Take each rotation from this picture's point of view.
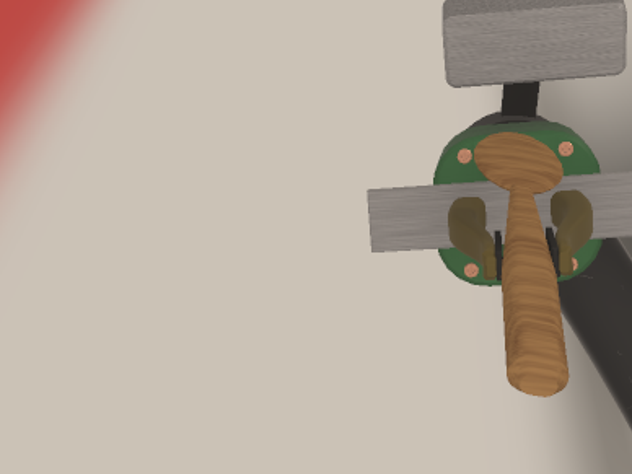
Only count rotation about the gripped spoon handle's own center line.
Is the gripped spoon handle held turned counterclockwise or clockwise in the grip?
clockwise
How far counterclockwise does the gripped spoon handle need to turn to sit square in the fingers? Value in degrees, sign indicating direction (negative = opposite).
14
